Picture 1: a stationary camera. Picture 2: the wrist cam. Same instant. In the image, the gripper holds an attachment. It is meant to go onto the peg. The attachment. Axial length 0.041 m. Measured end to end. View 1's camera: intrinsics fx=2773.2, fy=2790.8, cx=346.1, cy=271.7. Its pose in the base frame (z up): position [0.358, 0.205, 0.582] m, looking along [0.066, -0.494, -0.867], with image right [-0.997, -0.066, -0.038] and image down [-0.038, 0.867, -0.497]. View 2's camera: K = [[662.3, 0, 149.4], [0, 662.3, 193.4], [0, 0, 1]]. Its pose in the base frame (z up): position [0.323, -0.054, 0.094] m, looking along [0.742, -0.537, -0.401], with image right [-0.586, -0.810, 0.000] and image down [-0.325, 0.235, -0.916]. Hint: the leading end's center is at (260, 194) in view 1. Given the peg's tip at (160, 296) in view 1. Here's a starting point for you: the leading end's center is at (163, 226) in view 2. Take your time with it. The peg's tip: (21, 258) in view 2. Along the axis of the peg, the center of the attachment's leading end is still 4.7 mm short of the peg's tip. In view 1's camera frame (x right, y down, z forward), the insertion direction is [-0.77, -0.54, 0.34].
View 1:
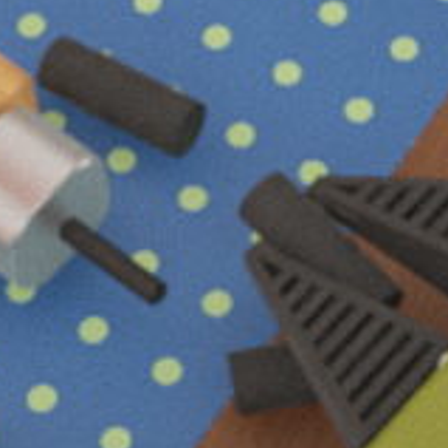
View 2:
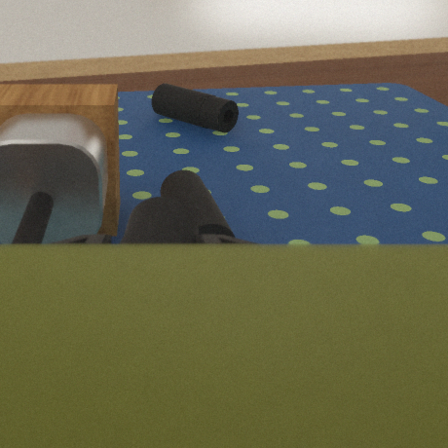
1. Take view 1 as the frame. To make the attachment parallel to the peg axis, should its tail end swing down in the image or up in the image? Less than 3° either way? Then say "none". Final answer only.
up

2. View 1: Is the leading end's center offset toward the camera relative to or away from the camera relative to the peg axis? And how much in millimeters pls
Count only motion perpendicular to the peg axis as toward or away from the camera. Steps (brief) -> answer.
View 1: leading end at (260, 194), peg at (160, 296)
View 2: leading end at (163, 226), peg at (21, 258)
Let g be the gap along the axis, d the offset away from view 1's camera, and s the offset downward in view 1
s ≈ -32.6 mm
In view 1 it looks 4.7 mm out along the axis: 0.92 g + 0.39 d + 0.01 s = 4.7
In view 2 it looks 25.1 mm across the axis (right is positive): 0.68 d - 0.73 s = 25.1
Solving: g = 4.7 mm, d = 1.9 mm
Final answer: away, 1.9 mm

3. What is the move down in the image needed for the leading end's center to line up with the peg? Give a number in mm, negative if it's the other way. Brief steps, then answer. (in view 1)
Leading end at (260, 194), peg at (160, 296)
Gap along the axis ≈ 4.7 mm
Pushed straight on, it lands at (245, 183)
Its miss has a component of 140.8 px up in the image
Scale that way ≈ 4.32 px/mm
Offset = 140.8 / 4.32 = 32.6 mm
Final answer: 32.6

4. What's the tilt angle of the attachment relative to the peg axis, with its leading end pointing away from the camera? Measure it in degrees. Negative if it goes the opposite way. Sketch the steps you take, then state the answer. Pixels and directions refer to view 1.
Leading end at (260, 194)
30 mm back along its center line: (347, 281)
If it were straight, that would be at (359, 264)
The difference has a component of 2.3 px away from the camera
At about 1.5 px/mm, that's 2.3 / 1.5 = 1.5 mm
Its tail end leans asin(1.5 / 30) = 3° that way, so its leading end points toward the camera
Final answer: -3
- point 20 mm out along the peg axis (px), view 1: (225, 343)
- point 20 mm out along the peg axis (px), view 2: (3, 309)
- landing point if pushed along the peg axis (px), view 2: (162, 216)

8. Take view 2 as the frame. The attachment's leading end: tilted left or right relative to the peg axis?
right

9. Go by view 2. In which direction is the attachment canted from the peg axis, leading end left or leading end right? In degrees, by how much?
right, 6°

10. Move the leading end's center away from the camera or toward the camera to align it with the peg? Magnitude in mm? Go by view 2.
away, 15.8 mm
